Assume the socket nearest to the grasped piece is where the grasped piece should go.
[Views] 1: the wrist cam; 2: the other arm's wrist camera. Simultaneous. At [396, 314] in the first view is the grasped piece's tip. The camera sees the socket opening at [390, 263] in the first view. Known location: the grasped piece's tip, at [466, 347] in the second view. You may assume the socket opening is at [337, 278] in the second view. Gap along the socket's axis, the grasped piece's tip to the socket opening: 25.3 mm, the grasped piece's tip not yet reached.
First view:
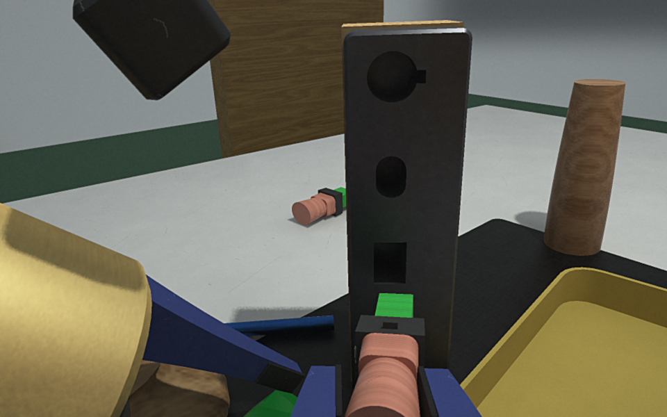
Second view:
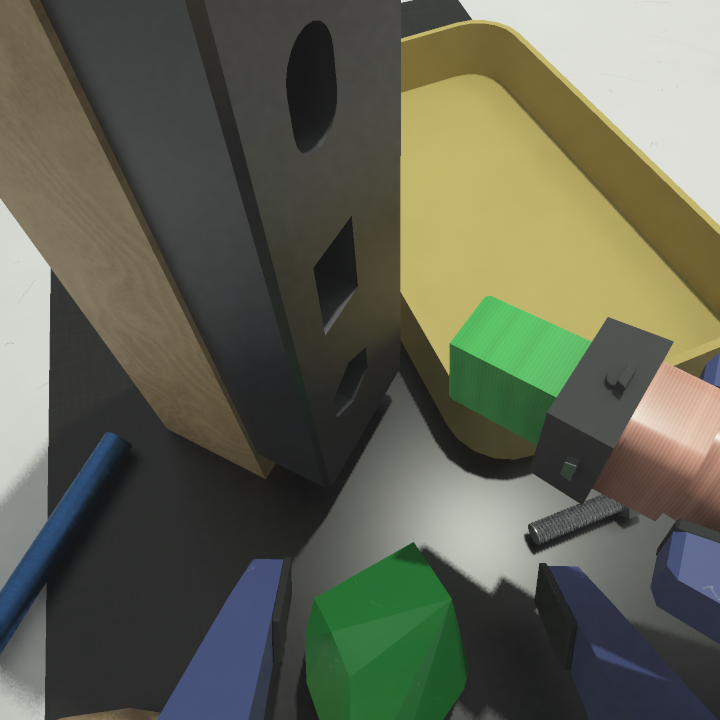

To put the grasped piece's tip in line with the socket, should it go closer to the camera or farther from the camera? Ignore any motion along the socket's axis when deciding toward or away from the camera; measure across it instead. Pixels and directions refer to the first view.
Closer

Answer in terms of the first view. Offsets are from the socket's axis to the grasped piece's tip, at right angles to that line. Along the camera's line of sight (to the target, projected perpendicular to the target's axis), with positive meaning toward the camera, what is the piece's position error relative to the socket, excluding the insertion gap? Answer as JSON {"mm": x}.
{"mm": -7.2}

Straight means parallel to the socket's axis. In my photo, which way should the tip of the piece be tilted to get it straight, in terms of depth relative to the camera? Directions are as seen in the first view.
Toward the camera

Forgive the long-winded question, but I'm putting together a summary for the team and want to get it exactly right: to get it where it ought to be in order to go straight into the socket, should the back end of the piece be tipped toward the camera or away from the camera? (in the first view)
Away

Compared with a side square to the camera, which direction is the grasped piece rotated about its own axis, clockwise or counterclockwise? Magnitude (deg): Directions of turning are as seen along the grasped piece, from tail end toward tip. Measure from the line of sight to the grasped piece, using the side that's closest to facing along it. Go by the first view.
Counterclockwise, 7 degrees

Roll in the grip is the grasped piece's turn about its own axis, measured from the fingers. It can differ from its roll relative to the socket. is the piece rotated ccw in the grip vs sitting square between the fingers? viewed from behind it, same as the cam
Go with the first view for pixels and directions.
yes

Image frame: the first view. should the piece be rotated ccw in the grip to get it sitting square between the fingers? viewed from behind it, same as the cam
no

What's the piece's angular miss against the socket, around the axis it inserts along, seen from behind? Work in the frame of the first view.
2 degrees counterclockwise

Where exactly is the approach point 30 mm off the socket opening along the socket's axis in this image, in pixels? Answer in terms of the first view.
[395, 305]

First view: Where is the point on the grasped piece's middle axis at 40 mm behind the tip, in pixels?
[387, 388]

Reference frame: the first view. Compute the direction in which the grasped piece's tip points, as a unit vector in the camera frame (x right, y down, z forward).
[0.19, -0.33, 0.92]

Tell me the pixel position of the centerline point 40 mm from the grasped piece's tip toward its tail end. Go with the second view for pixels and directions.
[694, 462]

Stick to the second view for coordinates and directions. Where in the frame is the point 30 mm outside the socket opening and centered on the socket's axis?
[494, 337]

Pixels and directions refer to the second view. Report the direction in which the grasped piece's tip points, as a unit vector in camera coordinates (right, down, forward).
[-0.80, -0.45, 0.40]

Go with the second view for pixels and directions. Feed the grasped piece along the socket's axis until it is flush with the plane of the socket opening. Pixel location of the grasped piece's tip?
[343, 299]

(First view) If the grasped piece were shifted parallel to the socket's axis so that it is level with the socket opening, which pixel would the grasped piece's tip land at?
[391, 278]

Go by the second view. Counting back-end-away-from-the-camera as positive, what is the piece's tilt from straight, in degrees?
-7 degrees

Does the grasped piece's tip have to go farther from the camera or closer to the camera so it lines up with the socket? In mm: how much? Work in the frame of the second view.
Closer, 6.4 mm
